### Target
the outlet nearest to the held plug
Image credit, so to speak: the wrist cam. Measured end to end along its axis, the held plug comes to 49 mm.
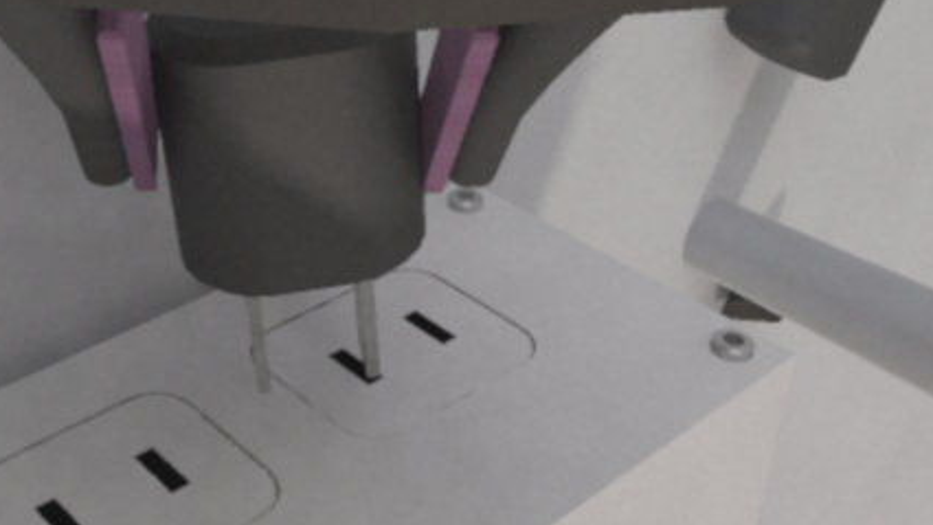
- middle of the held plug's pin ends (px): [316, 368]
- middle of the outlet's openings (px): [393, 346]
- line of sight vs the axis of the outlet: 53 deg
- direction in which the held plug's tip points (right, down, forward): [0.10, 0.85, 0.52]
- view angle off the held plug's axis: 48 deg
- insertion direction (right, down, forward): [0.00, 0.89, 0.46]
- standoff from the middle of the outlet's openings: 3.5 mm
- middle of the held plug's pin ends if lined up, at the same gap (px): [394, 323]
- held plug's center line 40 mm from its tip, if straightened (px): [324, 58]
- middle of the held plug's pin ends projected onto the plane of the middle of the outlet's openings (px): [315, 392]
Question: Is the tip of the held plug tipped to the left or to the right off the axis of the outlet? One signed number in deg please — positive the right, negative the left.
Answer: 6
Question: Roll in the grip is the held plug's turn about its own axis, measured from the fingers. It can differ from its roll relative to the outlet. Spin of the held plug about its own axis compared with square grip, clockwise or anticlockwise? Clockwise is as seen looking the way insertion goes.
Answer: anticlockwise
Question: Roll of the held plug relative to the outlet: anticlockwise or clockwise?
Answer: clockwise
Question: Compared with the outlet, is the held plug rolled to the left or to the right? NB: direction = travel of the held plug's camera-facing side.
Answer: left
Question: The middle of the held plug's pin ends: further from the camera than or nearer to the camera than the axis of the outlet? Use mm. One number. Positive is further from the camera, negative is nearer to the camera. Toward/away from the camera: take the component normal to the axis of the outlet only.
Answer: -9.9
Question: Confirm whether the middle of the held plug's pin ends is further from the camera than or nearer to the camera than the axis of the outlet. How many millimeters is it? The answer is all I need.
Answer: nearer, 9.9 mm
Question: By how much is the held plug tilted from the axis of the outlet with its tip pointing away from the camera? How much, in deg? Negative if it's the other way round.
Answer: 4
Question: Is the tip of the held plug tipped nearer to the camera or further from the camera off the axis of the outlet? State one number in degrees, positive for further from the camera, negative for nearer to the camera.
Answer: 4
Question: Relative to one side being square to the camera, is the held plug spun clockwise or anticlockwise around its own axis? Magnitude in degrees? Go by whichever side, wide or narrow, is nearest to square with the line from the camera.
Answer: anticlockwise, 4 deg
